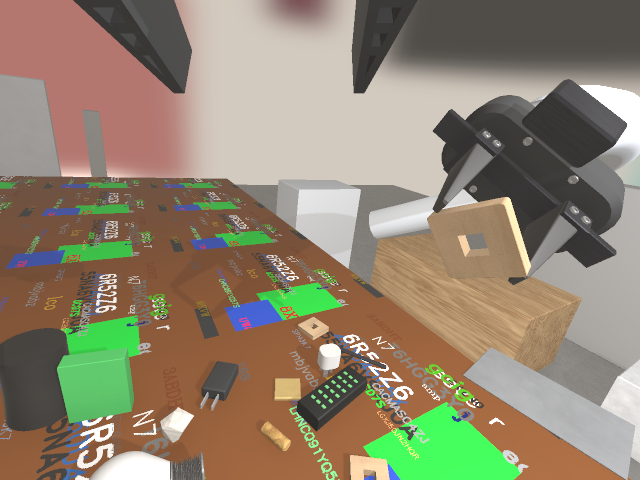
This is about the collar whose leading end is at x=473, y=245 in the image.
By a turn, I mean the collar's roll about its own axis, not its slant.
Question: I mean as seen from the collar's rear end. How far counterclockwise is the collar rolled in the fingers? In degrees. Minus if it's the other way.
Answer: 29
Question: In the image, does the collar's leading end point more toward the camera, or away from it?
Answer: toward
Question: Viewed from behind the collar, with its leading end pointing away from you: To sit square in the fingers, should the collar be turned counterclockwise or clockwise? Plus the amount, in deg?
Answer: clockwise, 29 degrees
